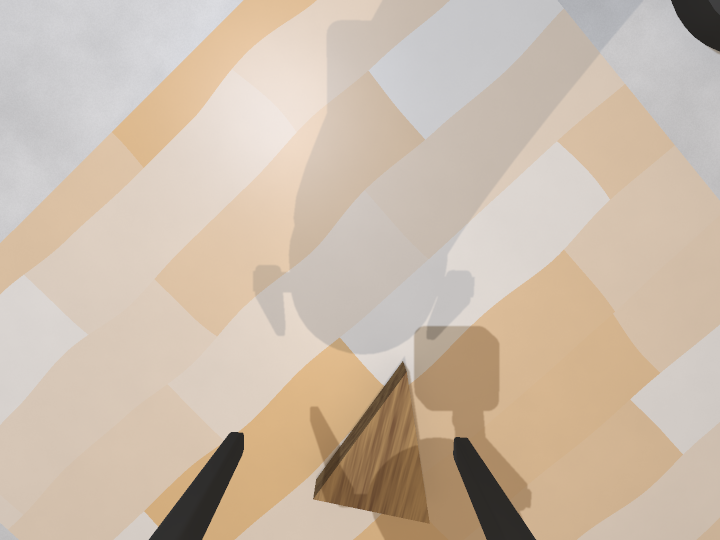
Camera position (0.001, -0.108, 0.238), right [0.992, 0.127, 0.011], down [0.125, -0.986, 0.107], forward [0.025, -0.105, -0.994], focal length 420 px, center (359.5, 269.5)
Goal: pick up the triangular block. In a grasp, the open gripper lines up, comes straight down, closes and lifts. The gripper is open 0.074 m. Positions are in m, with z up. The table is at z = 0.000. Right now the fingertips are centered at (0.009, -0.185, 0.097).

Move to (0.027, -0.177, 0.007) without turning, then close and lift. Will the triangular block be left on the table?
Yes
